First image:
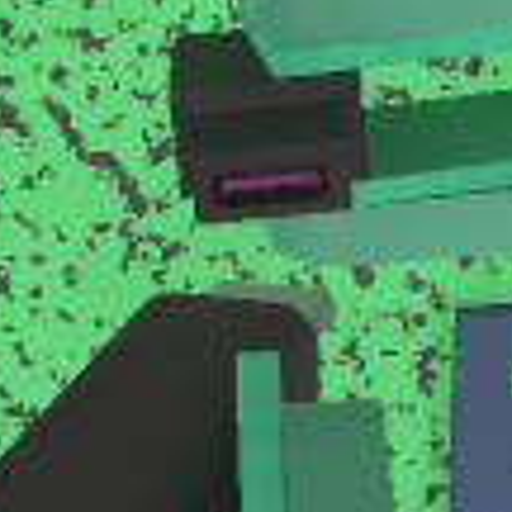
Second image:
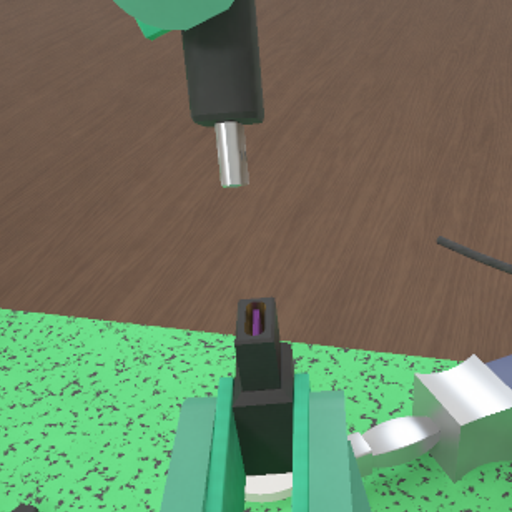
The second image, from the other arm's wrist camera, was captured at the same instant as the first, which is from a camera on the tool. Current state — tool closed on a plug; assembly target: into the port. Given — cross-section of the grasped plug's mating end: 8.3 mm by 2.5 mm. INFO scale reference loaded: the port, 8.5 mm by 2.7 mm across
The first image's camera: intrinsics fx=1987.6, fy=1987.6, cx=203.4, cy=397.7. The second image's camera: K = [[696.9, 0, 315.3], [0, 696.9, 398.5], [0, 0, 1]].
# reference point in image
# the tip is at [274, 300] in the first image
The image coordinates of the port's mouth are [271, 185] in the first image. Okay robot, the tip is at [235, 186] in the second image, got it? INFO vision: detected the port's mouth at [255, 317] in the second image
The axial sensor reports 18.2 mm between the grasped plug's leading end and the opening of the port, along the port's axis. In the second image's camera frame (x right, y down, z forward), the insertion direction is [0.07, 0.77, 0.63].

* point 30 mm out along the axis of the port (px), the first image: [277, 392]
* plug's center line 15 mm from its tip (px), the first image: [178, 416]
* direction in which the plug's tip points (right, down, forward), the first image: [0.37, -0.46, 0.80]
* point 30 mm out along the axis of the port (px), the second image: [219, 80]
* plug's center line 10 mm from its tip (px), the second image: [226, 94]
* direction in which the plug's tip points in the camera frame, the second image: [0.06, 0.95, 0.31]
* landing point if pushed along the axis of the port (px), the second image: [255, 317]
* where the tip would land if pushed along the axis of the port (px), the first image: [270, 185]
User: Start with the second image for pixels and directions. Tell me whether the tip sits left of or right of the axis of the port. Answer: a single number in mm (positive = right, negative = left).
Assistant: 0.0
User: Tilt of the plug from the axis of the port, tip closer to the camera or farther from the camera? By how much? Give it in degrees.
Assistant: 21° closer
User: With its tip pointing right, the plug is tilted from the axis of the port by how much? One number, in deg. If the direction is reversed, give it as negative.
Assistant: -3
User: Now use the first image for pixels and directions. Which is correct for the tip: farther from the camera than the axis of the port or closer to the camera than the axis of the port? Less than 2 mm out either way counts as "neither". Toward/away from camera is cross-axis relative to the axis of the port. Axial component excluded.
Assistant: neither
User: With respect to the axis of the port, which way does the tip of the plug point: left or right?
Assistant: right
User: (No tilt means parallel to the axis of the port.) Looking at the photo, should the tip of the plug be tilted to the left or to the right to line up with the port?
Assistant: To the left.
